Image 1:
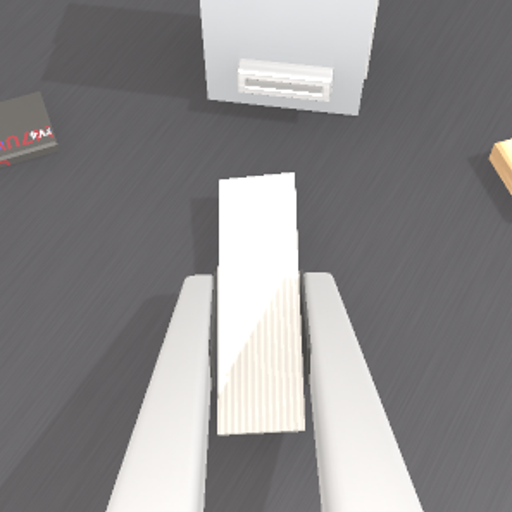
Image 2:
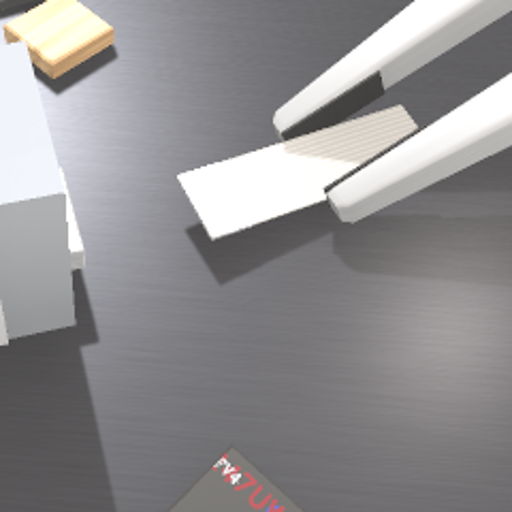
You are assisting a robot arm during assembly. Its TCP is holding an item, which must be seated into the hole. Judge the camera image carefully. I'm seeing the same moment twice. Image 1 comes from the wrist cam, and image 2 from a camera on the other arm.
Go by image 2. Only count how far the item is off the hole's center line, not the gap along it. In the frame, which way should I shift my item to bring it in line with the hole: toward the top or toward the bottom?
top
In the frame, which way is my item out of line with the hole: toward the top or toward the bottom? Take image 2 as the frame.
bottom
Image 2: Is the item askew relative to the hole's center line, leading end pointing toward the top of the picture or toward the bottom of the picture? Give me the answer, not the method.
down
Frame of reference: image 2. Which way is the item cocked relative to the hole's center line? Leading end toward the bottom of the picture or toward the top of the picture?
down
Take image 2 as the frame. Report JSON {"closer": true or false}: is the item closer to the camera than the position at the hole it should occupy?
{"closer": false}
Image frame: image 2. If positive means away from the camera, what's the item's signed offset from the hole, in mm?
+1.1 mm
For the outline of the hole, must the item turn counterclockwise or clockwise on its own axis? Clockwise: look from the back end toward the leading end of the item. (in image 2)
clockwise
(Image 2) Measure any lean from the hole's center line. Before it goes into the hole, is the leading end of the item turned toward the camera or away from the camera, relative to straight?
toward
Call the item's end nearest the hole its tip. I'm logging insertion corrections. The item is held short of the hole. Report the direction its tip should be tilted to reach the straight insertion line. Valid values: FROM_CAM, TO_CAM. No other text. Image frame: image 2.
FROM_CAM
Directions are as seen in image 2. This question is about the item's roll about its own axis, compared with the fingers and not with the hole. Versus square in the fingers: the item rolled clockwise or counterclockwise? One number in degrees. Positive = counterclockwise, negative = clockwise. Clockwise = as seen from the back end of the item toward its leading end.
6
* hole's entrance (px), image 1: (283, 87)
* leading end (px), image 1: (256, 177)
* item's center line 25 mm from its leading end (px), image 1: (258, 278)
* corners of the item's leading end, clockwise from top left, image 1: (218, 179), (294, 172), (294, 175), (219, 182)
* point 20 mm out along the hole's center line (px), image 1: (268, 153)
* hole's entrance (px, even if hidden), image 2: (73, 216)
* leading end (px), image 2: (193, 207)
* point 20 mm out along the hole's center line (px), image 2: (170, 197)
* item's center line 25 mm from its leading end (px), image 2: (297, 173)
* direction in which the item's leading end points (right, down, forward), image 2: [-0.90, 0.28, -0.33]
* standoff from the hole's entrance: 24.6 mm
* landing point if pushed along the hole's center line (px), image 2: (76, 230)
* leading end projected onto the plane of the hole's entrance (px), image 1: (275, 95)
